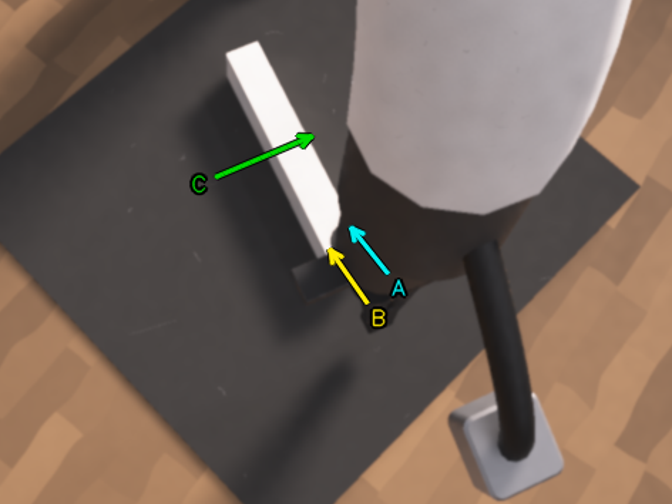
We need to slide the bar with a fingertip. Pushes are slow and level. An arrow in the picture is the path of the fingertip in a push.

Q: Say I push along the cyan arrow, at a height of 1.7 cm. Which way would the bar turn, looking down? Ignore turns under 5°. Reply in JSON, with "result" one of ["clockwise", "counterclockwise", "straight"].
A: {"result": "straight"}
